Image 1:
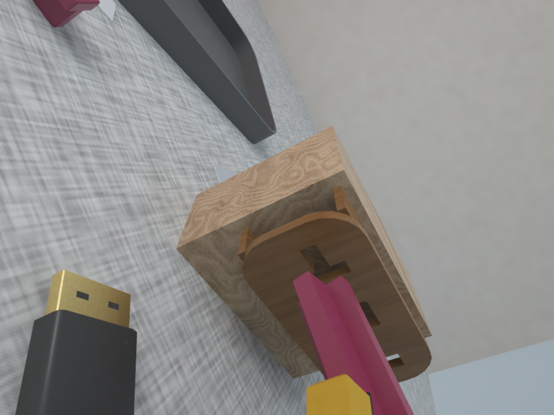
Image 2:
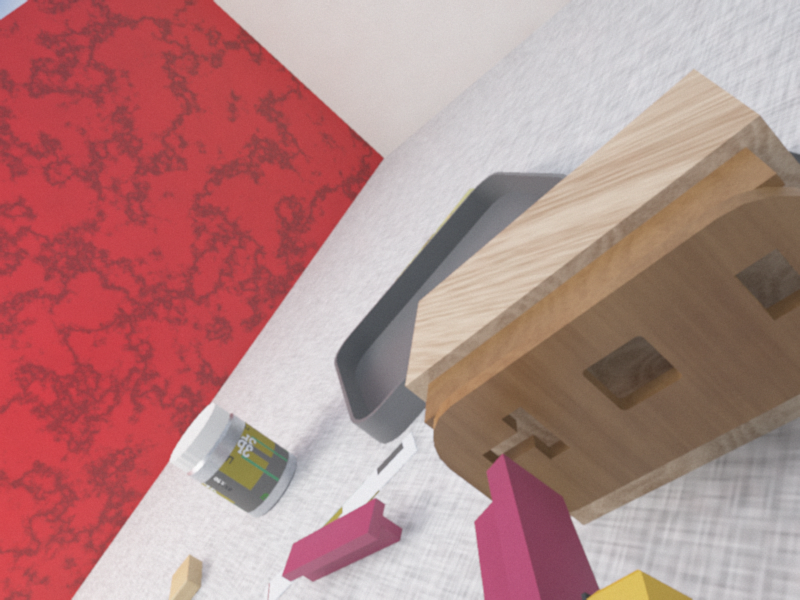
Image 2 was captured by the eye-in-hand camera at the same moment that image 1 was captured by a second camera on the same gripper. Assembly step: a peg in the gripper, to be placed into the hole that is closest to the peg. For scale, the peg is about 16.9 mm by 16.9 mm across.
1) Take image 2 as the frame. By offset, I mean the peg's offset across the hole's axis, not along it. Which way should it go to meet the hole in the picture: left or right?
Right

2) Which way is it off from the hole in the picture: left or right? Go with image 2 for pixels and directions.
Left

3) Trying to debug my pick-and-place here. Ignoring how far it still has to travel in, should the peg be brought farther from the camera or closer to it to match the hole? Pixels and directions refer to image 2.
Closer

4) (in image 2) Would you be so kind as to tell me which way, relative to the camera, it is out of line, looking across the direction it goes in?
Away from the camera

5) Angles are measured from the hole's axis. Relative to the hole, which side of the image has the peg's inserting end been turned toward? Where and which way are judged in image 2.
Left

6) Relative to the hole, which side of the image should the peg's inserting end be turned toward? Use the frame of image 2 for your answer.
Right

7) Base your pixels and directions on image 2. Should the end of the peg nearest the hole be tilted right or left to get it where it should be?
right

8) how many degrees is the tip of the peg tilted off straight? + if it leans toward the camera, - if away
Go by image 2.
-18°

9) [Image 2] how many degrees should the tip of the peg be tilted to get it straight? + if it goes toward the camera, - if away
+18°

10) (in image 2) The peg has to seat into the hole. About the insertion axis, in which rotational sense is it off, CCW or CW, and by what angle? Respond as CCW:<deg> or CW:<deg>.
CCW:7

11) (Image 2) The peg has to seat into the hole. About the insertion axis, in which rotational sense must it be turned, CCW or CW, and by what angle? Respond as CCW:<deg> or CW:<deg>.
CW:7
